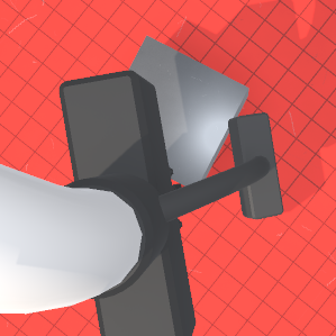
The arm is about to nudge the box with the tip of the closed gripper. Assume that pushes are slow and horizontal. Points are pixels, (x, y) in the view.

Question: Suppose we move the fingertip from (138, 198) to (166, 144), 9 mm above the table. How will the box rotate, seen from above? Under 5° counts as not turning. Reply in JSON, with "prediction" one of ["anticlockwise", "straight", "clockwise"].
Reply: {"prediction": "straight"}
